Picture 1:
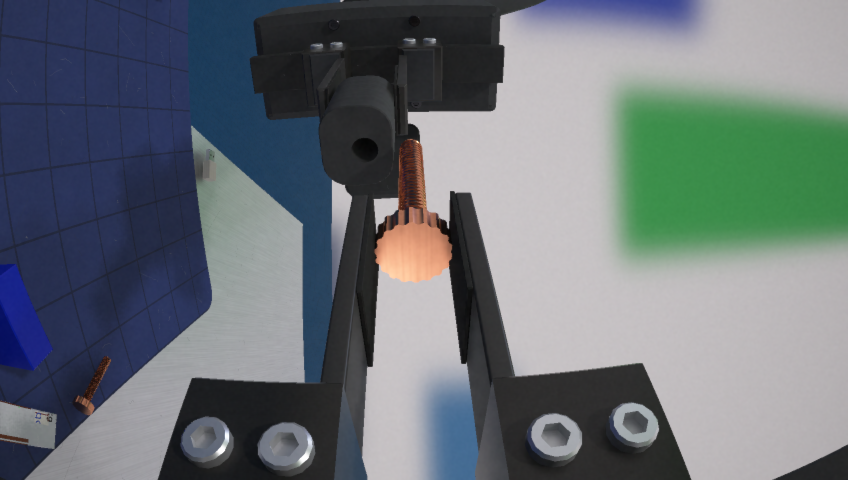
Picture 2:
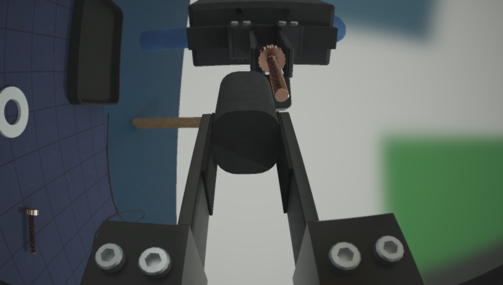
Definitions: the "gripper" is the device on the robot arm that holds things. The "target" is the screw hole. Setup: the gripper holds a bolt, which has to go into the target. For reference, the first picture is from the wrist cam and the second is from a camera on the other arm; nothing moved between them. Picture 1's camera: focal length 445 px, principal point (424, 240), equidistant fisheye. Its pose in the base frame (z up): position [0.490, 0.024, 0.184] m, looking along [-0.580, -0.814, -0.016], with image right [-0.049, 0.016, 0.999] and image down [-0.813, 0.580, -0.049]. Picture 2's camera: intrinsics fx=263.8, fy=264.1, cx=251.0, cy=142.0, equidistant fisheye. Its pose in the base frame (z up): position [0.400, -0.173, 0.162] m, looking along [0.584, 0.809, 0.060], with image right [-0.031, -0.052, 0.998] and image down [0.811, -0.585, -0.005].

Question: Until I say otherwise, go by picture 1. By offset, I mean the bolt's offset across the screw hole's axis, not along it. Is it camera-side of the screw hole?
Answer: Yes.
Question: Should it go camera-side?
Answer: No.
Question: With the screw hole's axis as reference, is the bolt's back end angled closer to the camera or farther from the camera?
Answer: farther
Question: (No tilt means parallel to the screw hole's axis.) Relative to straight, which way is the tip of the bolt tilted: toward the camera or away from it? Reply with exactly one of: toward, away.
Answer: toward
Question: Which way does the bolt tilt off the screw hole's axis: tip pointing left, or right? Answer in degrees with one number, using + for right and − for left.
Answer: 0
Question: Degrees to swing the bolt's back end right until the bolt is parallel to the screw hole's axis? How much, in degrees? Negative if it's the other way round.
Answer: 0
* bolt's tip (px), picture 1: (410, 148)
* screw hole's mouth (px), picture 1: (364, 150)
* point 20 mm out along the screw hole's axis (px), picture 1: (357, 187)
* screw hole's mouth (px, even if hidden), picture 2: (250, 96)
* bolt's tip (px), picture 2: (281, 95)
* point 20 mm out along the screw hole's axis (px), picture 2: (249, 77)
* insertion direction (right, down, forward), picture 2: [0.03, 0.58, -0.81]
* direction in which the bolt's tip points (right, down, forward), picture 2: [0.03, 0.63, -0.77]
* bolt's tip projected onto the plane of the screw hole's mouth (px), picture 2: (281, 95)
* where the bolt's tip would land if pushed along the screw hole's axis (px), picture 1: (410, 148)
